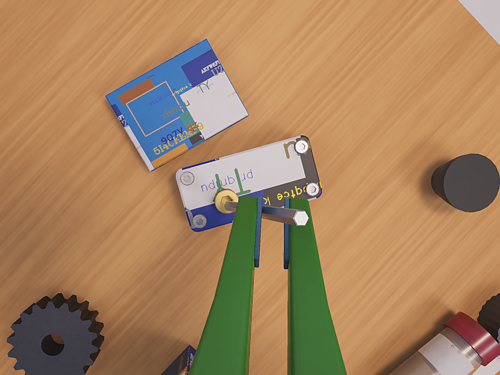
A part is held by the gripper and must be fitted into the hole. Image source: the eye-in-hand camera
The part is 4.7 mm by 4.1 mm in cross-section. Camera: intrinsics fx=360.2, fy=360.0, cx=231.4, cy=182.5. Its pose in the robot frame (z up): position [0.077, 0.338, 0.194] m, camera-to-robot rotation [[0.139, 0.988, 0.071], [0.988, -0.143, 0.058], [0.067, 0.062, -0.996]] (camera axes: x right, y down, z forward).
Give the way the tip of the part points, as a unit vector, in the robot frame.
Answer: [0.05, -0.22, -0.97]
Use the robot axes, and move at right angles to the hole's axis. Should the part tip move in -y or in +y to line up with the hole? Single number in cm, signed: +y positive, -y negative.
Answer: -0.01
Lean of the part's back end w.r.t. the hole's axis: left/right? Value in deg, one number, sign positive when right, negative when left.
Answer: 12
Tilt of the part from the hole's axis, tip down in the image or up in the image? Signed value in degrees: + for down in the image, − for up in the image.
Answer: 4
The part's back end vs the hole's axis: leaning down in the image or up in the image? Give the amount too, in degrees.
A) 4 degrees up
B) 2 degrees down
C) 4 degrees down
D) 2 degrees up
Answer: A
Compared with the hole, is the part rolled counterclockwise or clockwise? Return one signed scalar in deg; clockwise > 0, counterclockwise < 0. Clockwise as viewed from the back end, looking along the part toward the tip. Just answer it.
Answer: 16
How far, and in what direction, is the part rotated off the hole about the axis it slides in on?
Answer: 16 degrees clockwise
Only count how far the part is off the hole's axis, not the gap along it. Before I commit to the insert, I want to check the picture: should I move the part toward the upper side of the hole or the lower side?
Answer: Move it toward the upper side in the picture.
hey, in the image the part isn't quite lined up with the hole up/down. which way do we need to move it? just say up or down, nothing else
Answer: up
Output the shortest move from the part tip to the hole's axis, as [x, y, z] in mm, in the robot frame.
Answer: [-1.0, -0.1, 0.0]
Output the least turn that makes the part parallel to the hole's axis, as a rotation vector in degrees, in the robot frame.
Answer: [13, 3, 0]
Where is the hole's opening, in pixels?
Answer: (227, 201)
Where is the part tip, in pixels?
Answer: (228, 205)
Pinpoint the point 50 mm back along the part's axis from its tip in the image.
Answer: (269, 212)
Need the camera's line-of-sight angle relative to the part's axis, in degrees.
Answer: 16 degrees
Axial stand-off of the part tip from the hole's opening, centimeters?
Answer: Hard to tell when looking along the axis: probably 0.50 to 2.30 cm. A side view would settle it.
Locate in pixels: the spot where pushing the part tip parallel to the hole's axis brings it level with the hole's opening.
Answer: (227, 203)
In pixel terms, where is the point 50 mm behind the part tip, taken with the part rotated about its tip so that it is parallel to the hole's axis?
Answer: (237, 225)
